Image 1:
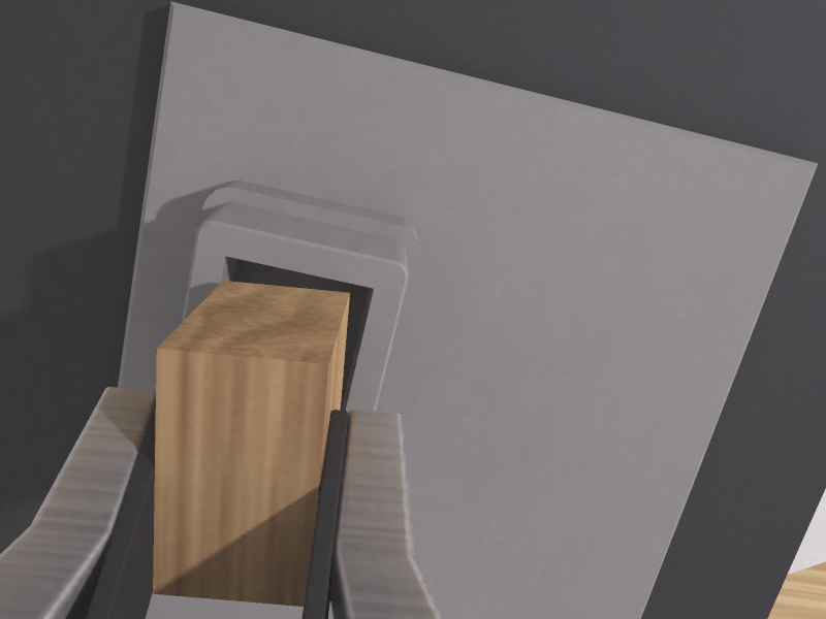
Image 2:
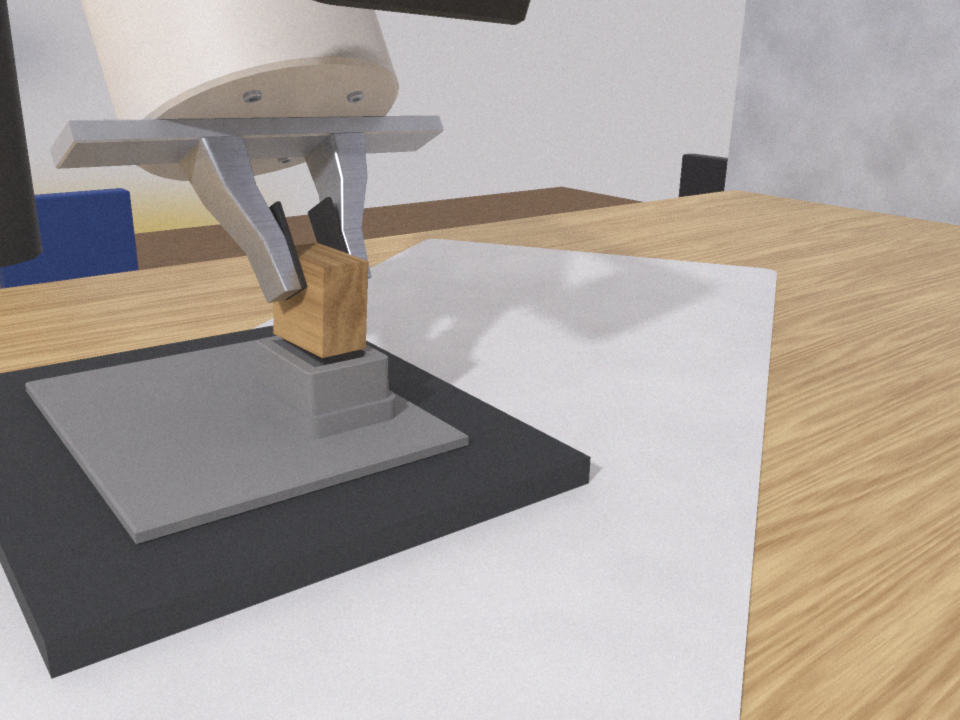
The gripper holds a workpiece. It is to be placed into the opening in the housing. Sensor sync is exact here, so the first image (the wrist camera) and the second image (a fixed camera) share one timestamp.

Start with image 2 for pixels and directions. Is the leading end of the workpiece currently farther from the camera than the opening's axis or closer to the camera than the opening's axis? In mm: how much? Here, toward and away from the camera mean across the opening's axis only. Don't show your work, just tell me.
closer, 0.3 mm
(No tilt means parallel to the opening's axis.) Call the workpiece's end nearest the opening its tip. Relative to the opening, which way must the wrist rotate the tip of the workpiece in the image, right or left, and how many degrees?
Right, 3 degrees
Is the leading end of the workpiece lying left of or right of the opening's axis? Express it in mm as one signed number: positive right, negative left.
-0.4
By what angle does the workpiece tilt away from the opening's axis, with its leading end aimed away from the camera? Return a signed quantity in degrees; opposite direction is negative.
1
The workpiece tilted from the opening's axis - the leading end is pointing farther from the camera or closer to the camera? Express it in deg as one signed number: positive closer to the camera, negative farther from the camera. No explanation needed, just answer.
-1
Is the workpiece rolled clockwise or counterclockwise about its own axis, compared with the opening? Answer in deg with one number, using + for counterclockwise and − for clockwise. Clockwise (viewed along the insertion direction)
8
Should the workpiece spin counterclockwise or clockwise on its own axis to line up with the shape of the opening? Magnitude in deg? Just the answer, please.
clockwise, 8°
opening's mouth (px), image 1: (279, 376)
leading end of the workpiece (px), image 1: (280, 384)
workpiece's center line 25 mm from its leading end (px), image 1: (240, 476)
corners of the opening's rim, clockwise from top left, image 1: (225, 256), (373, 288), (327, 486), (190, 459)
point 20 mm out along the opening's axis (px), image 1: (255, 450)
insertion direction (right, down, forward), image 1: [-0.04, -0.31, 0.95]
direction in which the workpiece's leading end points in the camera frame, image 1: [0.00, -0.27, 0.96]
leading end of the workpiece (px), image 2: (319, 340)
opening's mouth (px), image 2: (320, 347)
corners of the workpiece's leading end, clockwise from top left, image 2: (273, 333), (315, 325), (365, 348), (322, 357)
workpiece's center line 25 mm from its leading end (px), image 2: (320, 259)
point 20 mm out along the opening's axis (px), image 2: (317, 283)
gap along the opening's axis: 2.4 mm
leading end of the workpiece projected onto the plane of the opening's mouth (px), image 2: (319, 348)
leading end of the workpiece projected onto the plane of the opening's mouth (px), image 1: (283, 376)
